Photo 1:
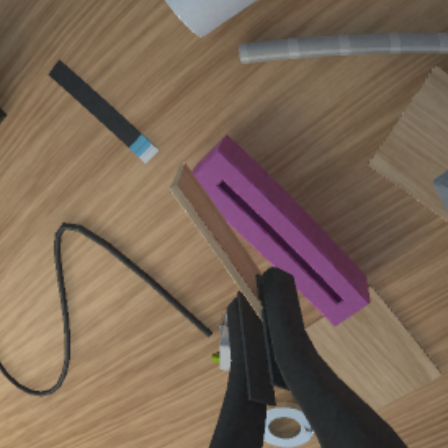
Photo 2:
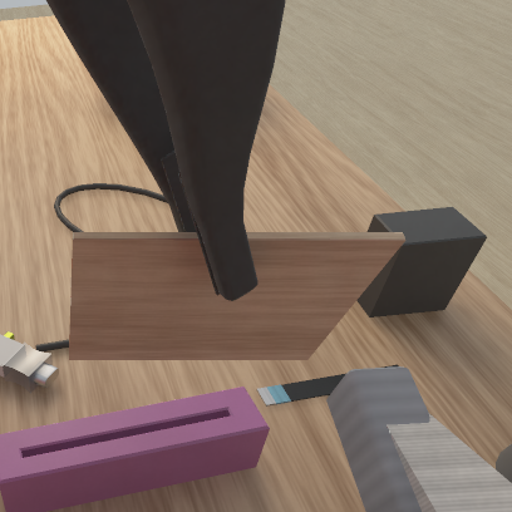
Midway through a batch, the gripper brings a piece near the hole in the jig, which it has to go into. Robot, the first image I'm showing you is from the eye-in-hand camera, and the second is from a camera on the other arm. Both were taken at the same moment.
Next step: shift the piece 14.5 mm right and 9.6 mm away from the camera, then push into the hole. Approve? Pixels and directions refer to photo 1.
No. Tilt the piece's back end 10° left and 14° away from the camera, pivoting on its leading end. Roll it 12° counterclockwise, as seen from its back end. Then make that move, and guide it straight in.
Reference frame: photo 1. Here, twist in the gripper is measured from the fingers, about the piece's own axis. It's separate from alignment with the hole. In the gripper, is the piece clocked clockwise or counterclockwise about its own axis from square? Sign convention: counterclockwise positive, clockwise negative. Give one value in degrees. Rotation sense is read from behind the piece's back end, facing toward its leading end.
-18
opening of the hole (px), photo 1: [284, 245]
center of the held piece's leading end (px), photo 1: [242, 250]
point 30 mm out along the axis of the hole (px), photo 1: [279, 286]
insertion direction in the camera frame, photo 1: [0.24, -0.54, 0.80]
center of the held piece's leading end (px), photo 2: [187, 357]
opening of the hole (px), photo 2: [127, 432]
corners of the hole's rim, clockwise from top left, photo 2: [21, 449], [227, 408], [230, 414], [23, 456]
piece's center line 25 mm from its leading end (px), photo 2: [209, 306]
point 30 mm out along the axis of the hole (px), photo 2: [131, 365]
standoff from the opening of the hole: 28.0 mm
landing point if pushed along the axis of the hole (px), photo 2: [177, 419]
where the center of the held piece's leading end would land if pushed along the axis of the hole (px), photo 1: [251, 216]
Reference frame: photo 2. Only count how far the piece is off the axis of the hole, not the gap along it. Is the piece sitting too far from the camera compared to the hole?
Yes
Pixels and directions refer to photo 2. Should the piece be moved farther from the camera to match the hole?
No
